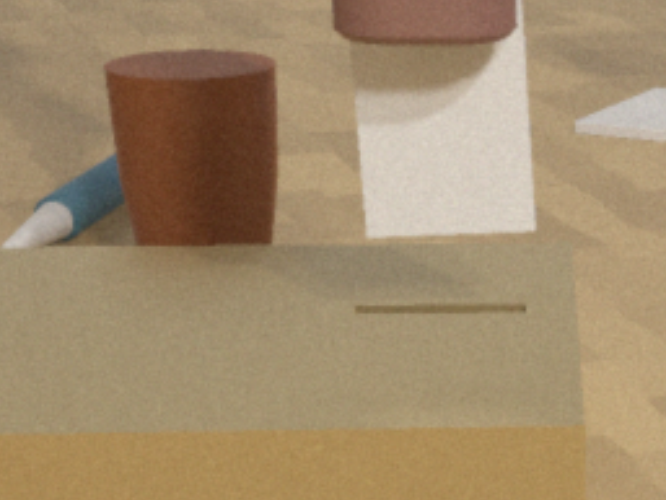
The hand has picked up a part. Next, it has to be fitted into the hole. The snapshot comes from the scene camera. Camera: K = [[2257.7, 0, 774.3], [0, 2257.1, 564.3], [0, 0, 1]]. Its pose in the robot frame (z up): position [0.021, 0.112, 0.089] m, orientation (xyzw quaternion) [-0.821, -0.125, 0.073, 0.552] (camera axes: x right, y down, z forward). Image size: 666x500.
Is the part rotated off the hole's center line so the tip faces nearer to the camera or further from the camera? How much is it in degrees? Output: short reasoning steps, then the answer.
Tip at x=452, y=233
10 mm back along its center line: x=445, y=142
If it were straight, that would be at x=448, y=142
The difference has a component of 0.9 px further from the camera
At about 1.93 px/mm, that's 0.9 / 1.93 = 0.5 mm
Its rear end leans asin(0.5 / 10) = 3° that way, so its tip points nearer to the camera
Answer: 3° nearer
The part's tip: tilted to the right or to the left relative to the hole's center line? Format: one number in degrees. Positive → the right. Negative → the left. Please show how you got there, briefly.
Tip at x=452, y=233
10 mm back along its center line: x=445, y=142
If it were straight, that would be at x=448, y=142
The difference has a component of 3.4 px to the left
At about 9.36 px/mm, that's 3.4 / 9.36 = 0.4 mm
Its rear end leans asin(0.4 / 10) = 2° that way, so its tip points to the right
Answer: 2
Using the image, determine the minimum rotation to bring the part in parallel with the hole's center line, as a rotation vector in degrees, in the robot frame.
[1, 3, 0]
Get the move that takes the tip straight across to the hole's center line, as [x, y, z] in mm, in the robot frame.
[-4.4, 5.7, 0.0]
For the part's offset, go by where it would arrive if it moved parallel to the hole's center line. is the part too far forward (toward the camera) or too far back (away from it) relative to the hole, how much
too far forward, 7.0 mm
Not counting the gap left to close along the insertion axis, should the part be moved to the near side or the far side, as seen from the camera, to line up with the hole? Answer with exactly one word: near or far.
far
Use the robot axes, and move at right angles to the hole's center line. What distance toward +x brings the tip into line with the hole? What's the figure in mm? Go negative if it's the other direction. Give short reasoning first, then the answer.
Move to the right ≈ -1.6 mm, along [0.91, 0.42, 0.00]
Move further from the camera ≈ 7.0 mm, along [-0.42, 0.91, 0.00]
x: -1.6 × 0.91 + 7.0 × -0.42 = -4.4 mm
Answer: -4.4
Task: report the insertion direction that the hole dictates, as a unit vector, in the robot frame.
[0.00, 0.00, -1.00]
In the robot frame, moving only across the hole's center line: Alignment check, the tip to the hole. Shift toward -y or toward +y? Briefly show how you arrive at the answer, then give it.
Move to the right ≈ -1.6 mm, along [0.91, 0.42, 0.00]
Move further from the camera ≈ 7.0 mm, along [-0.42, 0.91, 0.00]
y: -1.6 × 0.42 + 7.0 × 0.91 = 5.7 mm
Answer: +y
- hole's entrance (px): x=440, y=308
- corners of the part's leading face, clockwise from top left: x=369, y=234, x=535, y=228, x=535, y=232, x=367, y=238
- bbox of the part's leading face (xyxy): [367, 228, 535, 238]
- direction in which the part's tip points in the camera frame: [0.02, 0.94, 0.34]
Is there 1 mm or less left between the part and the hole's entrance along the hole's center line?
no
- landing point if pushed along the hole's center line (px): x=455, y=326
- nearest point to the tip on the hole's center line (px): x=436, y=218
